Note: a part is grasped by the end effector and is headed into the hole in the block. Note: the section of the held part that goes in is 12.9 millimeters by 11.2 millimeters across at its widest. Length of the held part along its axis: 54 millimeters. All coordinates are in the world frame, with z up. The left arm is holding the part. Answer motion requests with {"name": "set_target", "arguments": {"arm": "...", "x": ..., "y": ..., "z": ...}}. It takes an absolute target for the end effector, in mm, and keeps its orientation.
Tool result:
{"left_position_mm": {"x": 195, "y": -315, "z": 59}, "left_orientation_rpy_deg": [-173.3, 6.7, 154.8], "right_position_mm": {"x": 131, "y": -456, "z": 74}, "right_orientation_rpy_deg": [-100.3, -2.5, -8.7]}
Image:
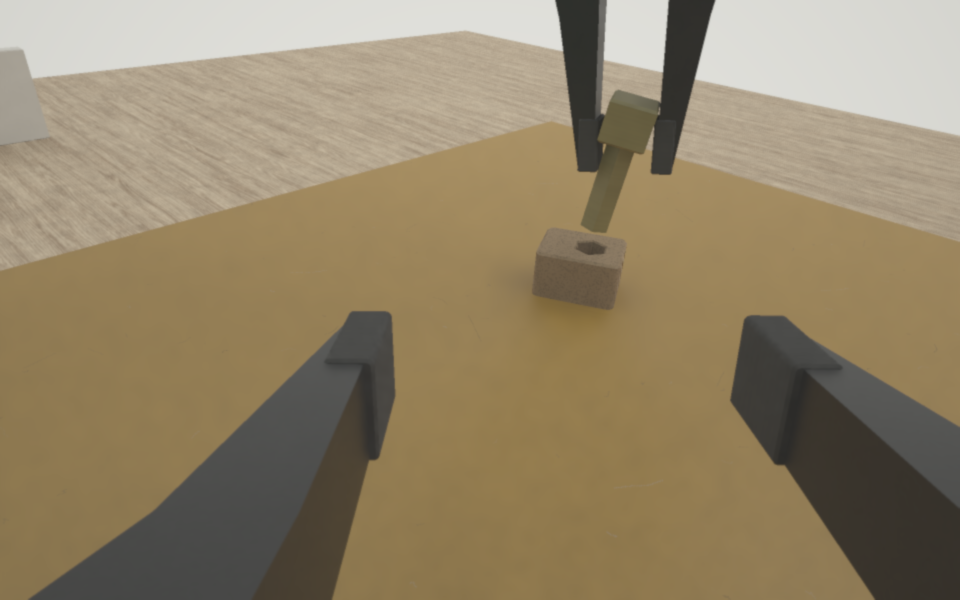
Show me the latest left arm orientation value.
[-173.3, 6.7, 154.8]
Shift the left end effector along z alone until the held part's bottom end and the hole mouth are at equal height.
{"name": "set_target", "arguments": {"arm": "left", "x": 195, "y": -315, "z": 48}}
